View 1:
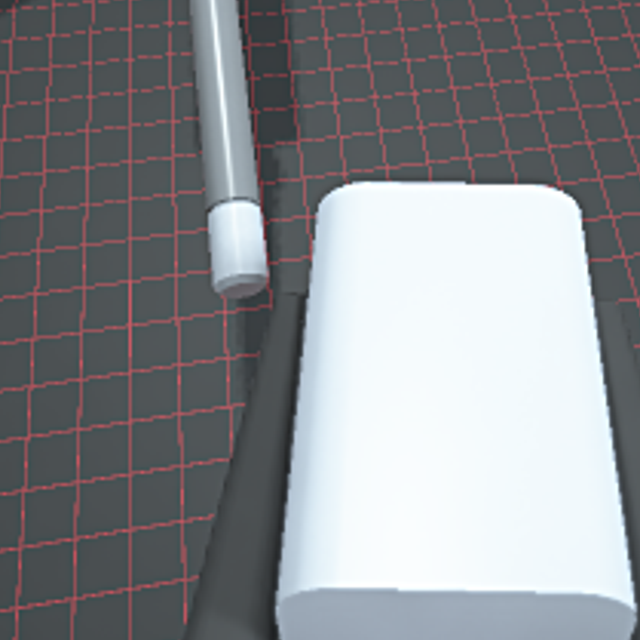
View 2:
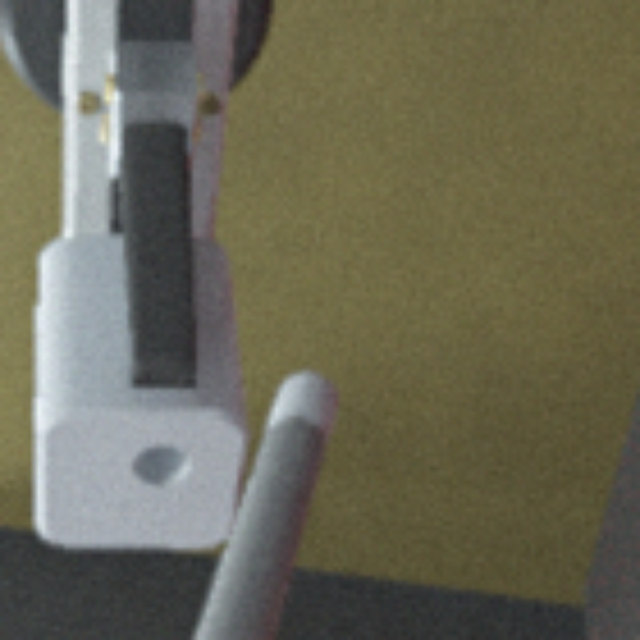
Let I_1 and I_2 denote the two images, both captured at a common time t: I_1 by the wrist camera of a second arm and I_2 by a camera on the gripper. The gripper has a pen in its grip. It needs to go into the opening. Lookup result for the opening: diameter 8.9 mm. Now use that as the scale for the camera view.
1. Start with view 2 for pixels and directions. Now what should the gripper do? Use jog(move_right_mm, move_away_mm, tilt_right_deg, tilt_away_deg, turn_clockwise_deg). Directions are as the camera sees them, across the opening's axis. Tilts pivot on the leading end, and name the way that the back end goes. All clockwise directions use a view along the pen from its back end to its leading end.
jog(-22.9, 21.8, 14, 14, 0)
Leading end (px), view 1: (241, 290)
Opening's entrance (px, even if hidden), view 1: (410, 278)
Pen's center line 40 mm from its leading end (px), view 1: (219, 61)
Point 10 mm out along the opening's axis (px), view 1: (411, 215)
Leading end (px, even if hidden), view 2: (310, 395)
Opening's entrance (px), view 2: (161, 466)
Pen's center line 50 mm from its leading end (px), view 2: (245, 606)
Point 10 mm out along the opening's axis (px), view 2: (163, 512)
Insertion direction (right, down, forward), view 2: [0.01, -0.74, 0.67]
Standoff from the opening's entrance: 10.9 mm
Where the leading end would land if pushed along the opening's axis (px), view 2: (302, 344)
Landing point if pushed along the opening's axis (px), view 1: (231, 357)
